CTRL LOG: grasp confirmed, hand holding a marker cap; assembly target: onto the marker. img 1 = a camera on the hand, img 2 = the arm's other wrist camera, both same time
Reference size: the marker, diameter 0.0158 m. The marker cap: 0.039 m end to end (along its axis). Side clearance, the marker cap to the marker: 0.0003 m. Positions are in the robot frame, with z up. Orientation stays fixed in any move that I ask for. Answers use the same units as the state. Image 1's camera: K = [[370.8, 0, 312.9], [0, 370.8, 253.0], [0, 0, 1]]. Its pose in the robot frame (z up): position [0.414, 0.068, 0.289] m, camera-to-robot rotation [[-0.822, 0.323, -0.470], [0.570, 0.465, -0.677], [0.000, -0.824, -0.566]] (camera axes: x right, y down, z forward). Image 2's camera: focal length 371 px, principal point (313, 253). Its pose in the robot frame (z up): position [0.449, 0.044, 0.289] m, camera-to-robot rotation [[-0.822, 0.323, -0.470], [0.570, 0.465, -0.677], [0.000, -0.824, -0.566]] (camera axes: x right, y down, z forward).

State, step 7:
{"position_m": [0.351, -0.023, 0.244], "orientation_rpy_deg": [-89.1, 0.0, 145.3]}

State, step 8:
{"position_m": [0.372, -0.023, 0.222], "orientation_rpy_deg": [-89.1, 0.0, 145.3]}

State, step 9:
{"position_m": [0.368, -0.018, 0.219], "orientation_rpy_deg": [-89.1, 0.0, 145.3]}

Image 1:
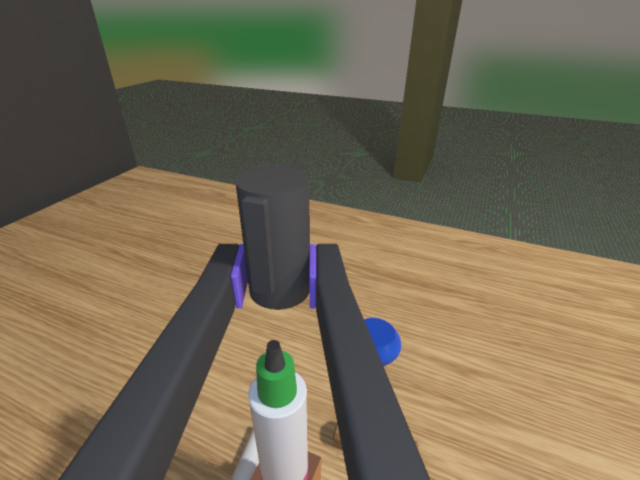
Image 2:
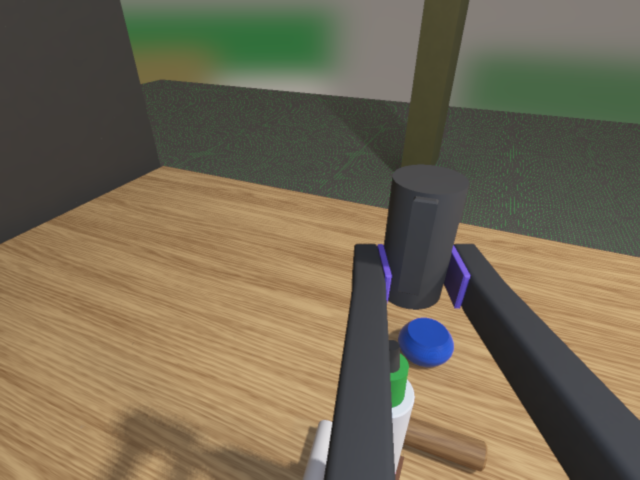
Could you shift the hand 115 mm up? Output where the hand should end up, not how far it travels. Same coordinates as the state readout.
[0.368, -0.018, 0.334]

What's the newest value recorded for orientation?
[-89.1, 0.0, 145.3]

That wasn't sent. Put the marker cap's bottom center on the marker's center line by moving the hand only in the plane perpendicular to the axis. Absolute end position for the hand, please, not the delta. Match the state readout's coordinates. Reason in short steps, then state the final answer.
Now at [0.368, -0.018, 0.219]
Move by [0.005, 0.001, 0.000]
x: 0.368 + 0.005 = 0.373
y: -0.018 + 0.001 = -0.017
z: 0.219 + 0.000 = 0.219
Answer: [0.373, -0.017, 0.219]
